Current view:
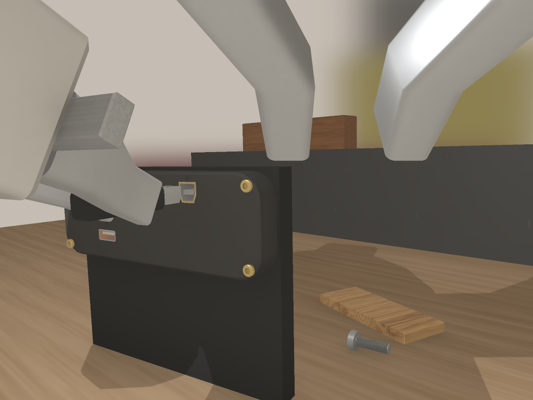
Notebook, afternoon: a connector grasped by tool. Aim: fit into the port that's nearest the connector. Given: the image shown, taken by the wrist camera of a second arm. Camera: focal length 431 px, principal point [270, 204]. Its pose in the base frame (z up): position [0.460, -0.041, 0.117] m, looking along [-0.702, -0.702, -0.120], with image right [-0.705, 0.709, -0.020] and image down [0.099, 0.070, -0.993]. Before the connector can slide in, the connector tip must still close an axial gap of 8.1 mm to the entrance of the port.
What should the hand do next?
It's lined up and straight, so slide it straight in.

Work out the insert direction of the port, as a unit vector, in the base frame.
[-0.97, -0.23, 0.00]

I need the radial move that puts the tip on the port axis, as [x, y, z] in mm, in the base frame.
[0.0, 0.1, 0.0]

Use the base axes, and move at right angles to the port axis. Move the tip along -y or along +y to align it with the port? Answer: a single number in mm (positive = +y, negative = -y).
0.1

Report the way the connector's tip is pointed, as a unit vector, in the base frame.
[-0.97, -0.23, 0.00]
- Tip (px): [174, 194]
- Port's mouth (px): [187, 192]
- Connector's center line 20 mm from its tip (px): [139, 198]
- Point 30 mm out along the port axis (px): [135, 199]
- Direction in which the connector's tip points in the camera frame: [0.52, -0.11, 0.85]
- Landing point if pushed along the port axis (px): [187, 192]
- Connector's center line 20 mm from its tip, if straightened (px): [139, 198]
